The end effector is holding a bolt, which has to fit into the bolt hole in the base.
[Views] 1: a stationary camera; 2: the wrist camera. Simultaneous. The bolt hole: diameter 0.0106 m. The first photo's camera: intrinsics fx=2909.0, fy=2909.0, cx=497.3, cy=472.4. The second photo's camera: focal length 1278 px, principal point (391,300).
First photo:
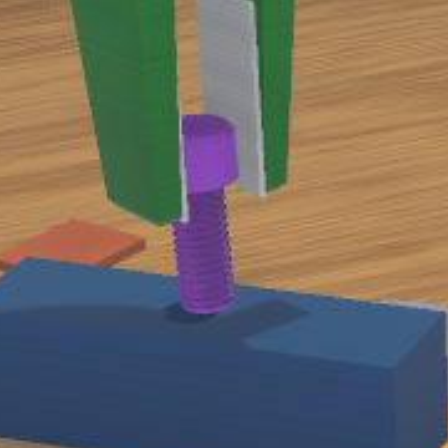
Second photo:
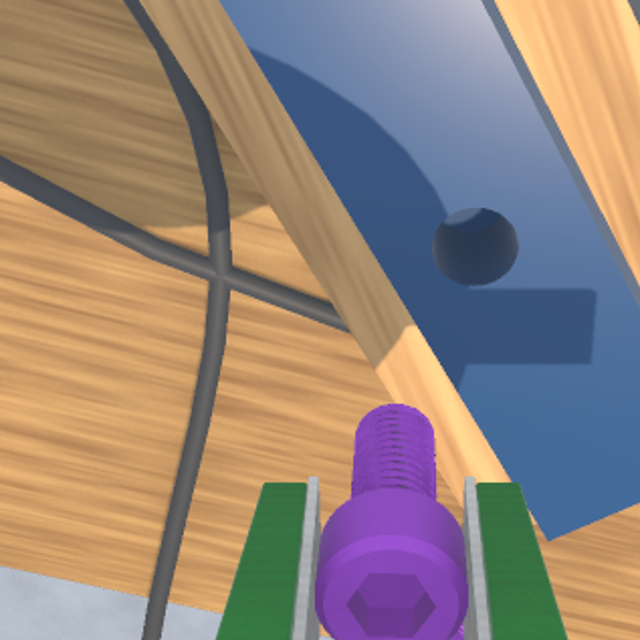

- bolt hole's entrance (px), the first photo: (190,311)
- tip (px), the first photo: (208,303)
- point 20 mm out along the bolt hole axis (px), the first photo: (183,210)
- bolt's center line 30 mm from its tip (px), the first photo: (190,141)
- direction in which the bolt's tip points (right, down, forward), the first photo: [0.06, 0.90, 0.43]
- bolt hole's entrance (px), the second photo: (475,247)
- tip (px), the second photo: (395,436)
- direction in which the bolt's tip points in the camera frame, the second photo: [0.01, -0.42, 0.91]
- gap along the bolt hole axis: 11.1 mm
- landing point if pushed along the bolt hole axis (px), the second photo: (394,389)
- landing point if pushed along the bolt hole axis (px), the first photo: (212,360)
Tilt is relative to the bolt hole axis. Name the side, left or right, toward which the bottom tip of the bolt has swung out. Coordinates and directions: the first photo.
right
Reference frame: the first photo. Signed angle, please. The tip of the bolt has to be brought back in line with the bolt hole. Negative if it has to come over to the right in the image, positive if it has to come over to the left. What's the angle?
2°
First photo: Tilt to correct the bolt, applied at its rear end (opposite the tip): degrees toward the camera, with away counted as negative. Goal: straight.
2°
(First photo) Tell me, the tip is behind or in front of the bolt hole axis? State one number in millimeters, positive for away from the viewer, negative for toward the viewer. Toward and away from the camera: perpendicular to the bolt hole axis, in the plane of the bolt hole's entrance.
-22.3
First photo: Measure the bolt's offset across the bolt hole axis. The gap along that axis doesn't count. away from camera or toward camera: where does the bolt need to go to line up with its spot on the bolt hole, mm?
away from camera, 22.3 mm
